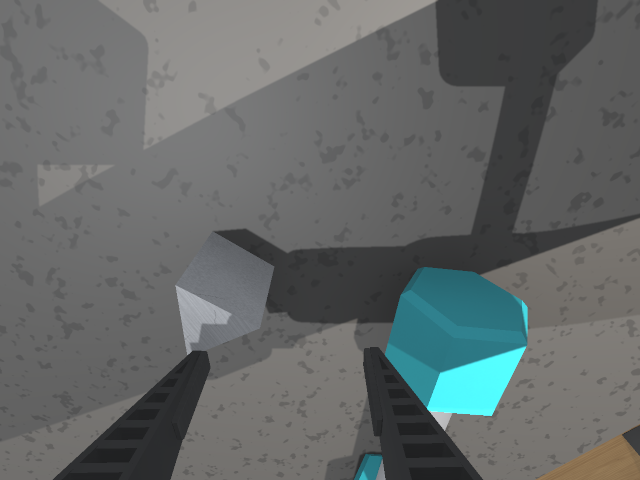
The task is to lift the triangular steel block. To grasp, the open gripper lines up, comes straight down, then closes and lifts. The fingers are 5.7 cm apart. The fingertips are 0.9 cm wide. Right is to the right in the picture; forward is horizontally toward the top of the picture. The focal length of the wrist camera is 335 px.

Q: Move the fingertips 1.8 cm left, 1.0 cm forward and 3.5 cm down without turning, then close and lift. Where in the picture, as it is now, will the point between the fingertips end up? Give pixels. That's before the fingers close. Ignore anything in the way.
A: [252, 281]

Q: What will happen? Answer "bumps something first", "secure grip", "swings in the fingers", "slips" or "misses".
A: secure grip

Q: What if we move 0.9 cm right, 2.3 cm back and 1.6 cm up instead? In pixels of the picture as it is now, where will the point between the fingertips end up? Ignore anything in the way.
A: [309, 439]

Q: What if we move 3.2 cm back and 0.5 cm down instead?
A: [290, 405]
